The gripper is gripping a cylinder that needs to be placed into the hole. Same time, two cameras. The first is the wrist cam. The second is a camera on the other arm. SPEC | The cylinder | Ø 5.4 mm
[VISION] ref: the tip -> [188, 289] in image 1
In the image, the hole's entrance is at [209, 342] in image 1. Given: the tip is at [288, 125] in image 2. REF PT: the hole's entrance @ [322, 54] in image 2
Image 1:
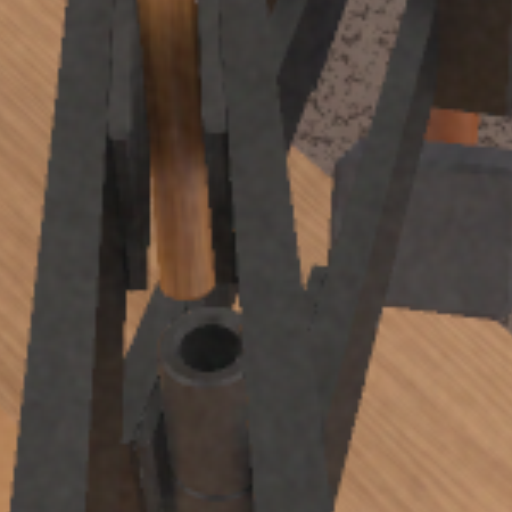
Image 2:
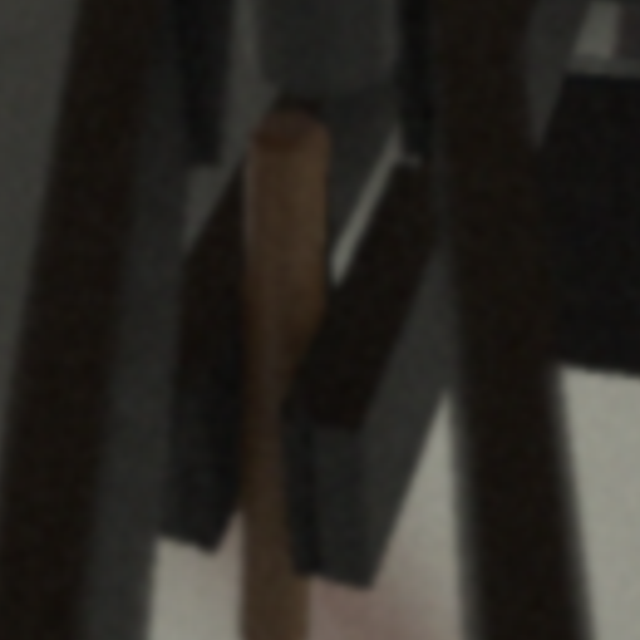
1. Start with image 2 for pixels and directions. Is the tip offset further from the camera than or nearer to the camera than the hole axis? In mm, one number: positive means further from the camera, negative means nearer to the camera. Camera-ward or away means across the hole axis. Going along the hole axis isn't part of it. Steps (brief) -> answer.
Image 2: tip at [288, 125], hole at [322, 54]
Image 1: tip at [188, 289], hole at [209, 342]
Let g be the gap along the axis, d the offset away from image 2's camera, and s the offset to the right in image 2
s ≈ -2.6 mm
In image 2 it looks 4.6 mm out along the axis: 0.79 g - 0.61 d - 0.01 s = 4.6
In image 1 it looks -1.6 mm across the axis (right is positive): -0.41 d + 0.91 s = -1.6
Solving: g = 4.3 mm, d = -1.9 mm
So: -1.9

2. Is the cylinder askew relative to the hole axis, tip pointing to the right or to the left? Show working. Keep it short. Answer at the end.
Tip at [288, 125]
30 mm back along its center line: [277, 508]
If it were straight, that would be at [309, 437]
The difference has a component of 35.1 px to the left
At about 13.69 px/mm, that's 35.1 / 13.69 = 2.6 mm
Its rear end leans asin(2.6 / 30) = 5° that way, so its tip points to the right
So: Right

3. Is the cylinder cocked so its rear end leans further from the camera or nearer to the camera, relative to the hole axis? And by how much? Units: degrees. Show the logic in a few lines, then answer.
Tip at [288, 125]
30 mm back along its center line: [277, 508]
If it were straight, that would be at [309, 437]
The difference has a component of 76.7 px nearer to the camera
At about 11.03 px/mm, that's 76.7 / 11.03 = 7.0 mm
Its rear end leans asin(7.0 / 30) = 13° that way, so its tip points further from the camera
So: Nearer, 13 degrees
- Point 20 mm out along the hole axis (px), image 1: [195, 178]
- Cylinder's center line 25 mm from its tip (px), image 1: [170, 41]
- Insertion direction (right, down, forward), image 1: [0.05, 0.86, 0.51]
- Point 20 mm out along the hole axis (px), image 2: [334, 274]
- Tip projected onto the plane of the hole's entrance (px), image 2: [284, 75]
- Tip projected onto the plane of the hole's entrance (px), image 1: [191, 321]

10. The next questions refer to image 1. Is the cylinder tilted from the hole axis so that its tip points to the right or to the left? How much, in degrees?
Left, 1 degree
